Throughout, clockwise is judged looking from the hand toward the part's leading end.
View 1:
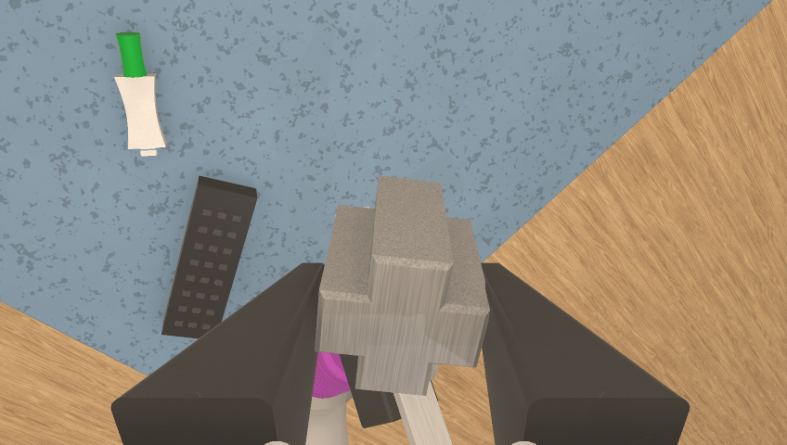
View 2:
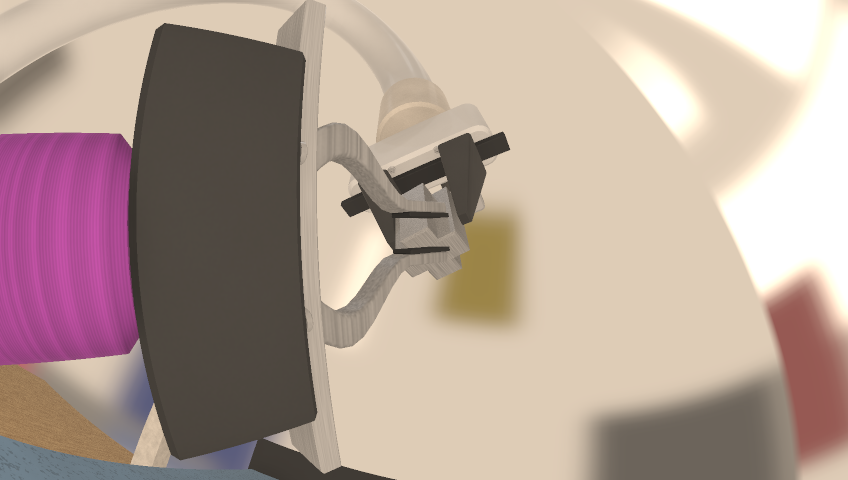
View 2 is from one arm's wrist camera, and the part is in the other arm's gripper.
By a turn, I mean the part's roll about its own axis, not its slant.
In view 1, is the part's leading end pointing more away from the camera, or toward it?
away
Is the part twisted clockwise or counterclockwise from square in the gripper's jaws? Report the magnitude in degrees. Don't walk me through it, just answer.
7 degrees clockwise
